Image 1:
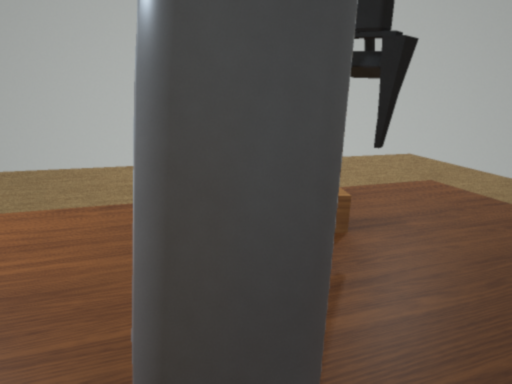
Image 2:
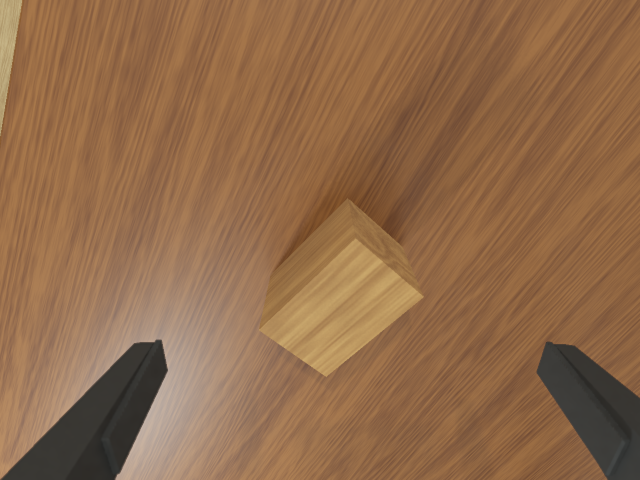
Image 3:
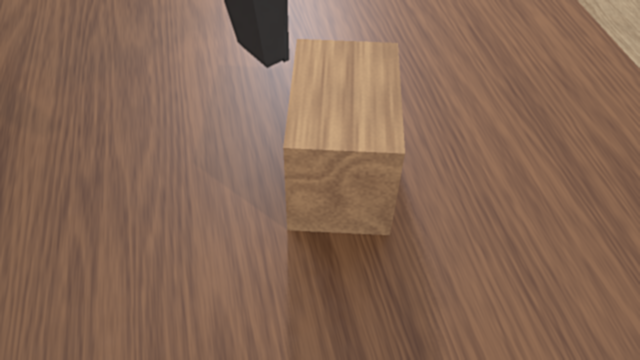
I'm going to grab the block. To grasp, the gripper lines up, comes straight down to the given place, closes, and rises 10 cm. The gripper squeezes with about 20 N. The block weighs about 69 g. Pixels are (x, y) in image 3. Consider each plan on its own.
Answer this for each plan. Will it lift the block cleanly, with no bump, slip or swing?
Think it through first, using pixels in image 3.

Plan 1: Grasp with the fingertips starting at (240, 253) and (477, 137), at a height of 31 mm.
Way in: clear.
The fingers overlap it by 16 mm from their tips.
They meet a corner or a slope.
That's too steep for friction to hold.
Answer: No.

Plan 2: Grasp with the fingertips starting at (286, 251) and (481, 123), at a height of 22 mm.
Way in: clear.
The fingers overlap it by 25 mm from their tips.
They meet a corner or a slope.
That's too steep for friction to hold.
Answer: No.

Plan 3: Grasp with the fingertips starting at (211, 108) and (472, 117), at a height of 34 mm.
Way in: clear.
The fingers overlap it by 12 mm from their tips.
Width at the pads: 40 mm
Once gripped, the pads press on it head-on.
Weight: about 69 g
Center of mass: (342, 135), 2 mm horizontally from the middle of where it's gripped
The pads can hold that.
Answer: Yes.

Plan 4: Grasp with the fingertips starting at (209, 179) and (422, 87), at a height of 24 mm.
Way in: clear.
The fingers overlap it by 23 mm from their tips.
Width at the pads: 49 mm
Once gripped, the pads press on it about 20° from head-on.
Weight: about 69 g
Center of mass: (342, 135), 7 mm horizontally from the middle of where it's gripped
The pads can hold that.
Answer: Yes.

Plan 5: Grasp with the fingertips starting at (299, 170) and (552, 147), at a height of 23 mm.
Way in: a finger hits the block at (297, 137).
Answer: No.

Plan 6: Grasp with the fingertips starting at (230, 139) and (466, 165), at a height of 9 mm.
Way in: clear.
The fingers overlap it by 38 mm from their tips.
Width at the pads: 40 mm
Once gripped, the pads press on it head-on.
Weight: about 69 g
Center of mass: (342, 135), 5 mm horizontally from the middle of where it's gripped
The pads can hold that.
Answer: Yes.

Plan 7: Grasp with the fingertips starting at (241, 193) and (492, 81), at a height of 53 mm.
Way in: clear.
Between the pads: nothing. They close 6 mm short of it.
Answer: No.

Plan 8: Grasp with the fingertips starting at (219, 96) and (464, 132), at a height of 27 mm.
Way in: clear.
The fingers overlap it by 20 mm from their tips.
Width at the pads: 42 mm
Once gripped, the pads press on it about 10° from head-on.
Weight: about 69 g
Center of mass: (342, 135), 8 mm horizontally from the middle of where it's gripped
The pads can hold that.
Answer: Yes.
